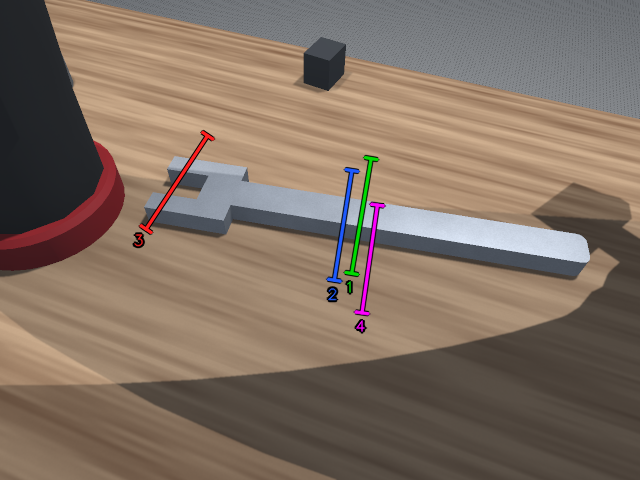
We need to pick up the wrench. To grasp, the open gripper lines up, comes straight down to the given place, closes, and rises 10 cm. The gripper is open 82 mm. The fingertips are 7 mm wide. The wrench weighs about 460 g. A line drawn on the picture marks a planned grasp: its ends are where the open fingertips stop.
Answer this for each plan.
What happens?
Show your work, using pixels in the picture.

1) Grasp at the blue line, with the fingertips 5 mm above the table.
Open fingertips: [334, 280] and [351, 170]
Way in: clear.
The fingers overlap it by 7 mm from their tips.
Width at the pads: 19 mm
Once gripped, the pads press on it head-on.
Weight: about 460 g
Center of mass: [343, 217], 1 mm horizontally from the middle of where it's gripped
The pads can hold that.
Answer: It's held firmly, and lifts cleanly.
